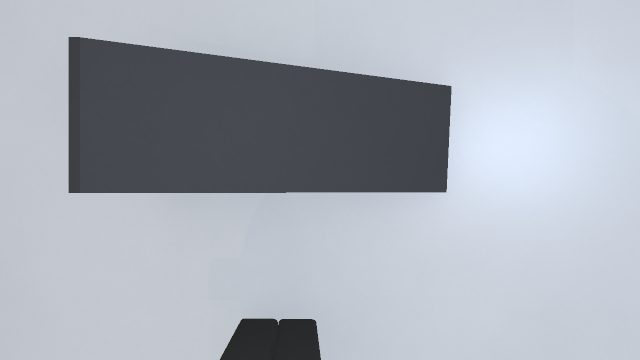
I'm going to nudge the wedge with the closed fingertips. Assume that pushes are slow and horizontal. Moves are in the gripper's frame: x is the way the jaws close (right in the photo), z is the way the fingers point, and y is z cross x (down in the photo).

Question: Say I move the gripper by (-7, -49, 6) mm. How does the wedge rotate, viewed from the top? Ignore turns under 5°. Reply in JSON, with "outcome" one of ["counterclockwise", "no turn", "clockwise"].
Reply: {"outcome": "no turn"}

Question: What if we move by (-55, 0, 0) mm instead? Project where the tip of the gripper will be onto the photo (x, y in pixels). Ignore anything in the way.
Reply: (54, 349)
